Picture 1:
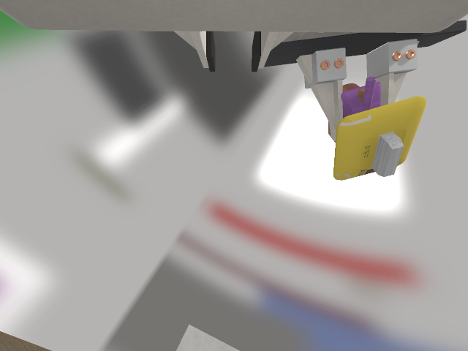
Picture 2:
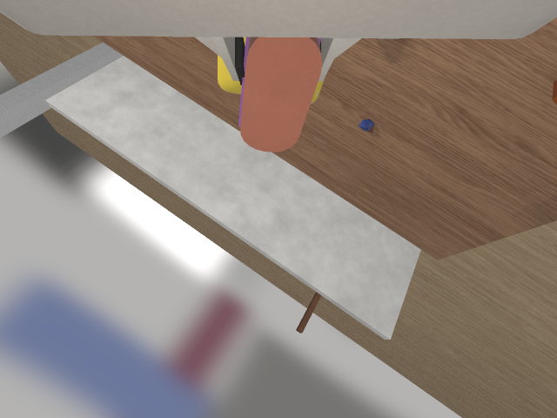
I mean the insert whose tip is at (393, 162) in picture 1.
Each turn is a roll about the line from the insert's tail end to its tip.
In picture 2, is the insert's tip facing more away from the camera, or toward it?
away

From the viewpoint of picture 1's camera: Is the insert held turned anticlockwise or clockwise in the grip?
anticlockwise

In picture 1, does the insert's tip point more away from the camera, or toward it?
toward
